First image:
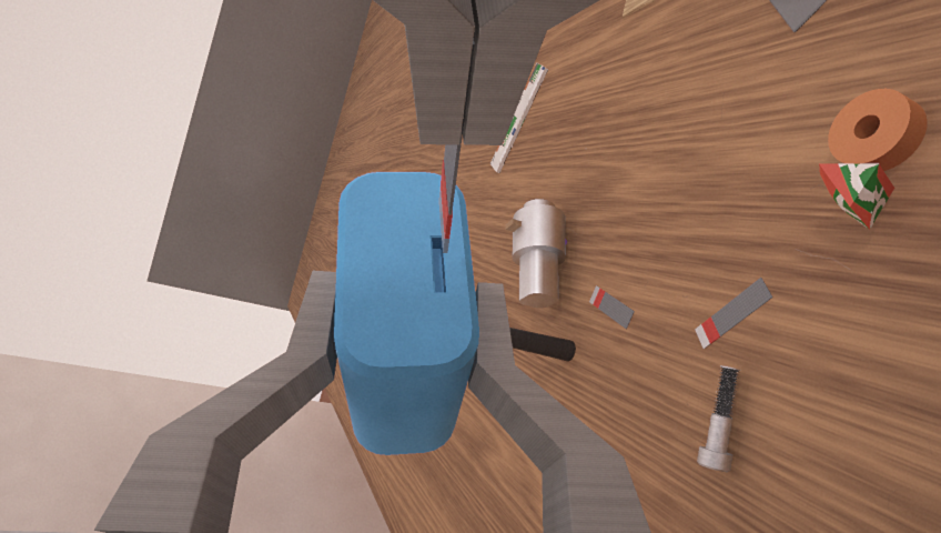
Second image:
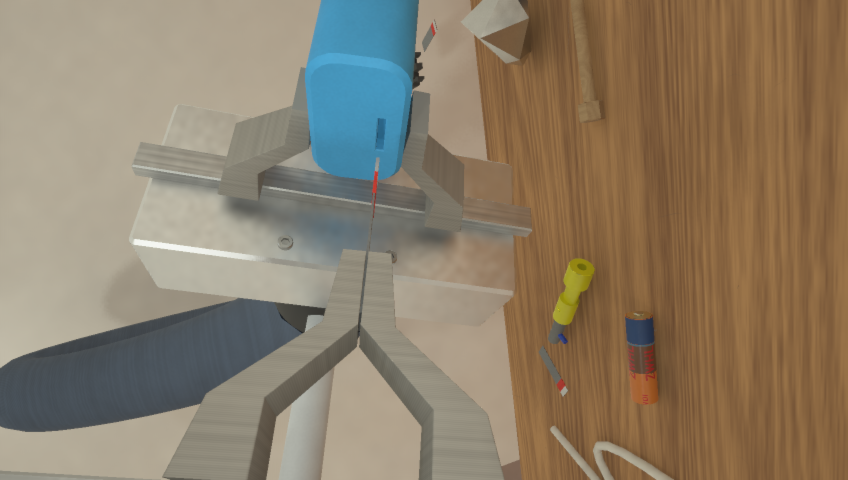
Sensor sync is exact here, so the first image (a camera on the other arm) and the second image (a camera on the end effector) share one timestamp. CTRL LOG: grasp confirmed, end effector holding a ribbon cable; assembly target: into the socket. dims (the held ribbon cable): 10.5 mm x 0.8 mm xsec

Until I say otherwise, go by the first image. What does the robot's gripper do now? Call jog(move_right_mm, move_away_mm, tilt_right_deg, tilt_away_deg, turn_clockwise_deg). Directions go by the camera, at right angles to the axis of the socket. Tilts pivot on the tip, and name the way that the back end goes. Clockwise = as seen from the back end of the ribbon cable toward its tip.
jog(0.0, 0.0, 0, 0, 0)
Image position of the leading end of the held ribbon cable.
(443, 226)
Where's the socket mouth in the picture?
(438, 263)
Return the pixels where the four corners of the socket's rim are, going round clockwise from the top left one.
(431, 236), (442, 236), (446, 291), (435, 291)
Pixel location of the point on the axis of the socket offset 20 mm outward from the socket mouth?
(447, 191)
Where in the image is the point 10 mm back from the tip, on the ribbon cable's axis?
(447, 186)
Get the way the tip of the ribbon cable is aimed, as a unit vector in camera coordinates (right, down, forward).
[-0.11, 0.53, 0.84]
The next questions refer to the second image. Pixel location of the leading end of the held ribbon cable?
(376, 171)
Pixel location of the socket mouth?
(380, 135)
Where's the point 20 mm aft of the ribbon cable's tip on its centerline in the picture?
(368, 243)
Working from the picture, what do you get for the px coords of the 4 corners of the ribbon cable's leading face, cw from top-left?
(376, 157), (379, 157), (377, 184), (374, 183)
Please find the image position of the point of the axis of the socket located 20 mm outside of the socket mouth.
(373, 201)
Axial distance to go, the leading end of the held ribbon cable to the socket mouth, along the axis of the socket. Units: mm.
11.3 mm
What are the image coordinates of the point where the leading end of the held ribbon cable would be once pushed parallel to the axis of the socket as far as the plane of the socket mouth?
(380, 135)
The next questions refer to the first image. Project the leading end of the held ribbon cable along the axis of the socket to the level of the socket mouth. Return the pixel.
(438, 263)
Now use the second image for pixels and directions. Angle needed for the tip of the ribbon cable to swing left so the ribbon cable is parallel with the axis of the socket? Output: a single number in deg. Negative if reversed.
0.0
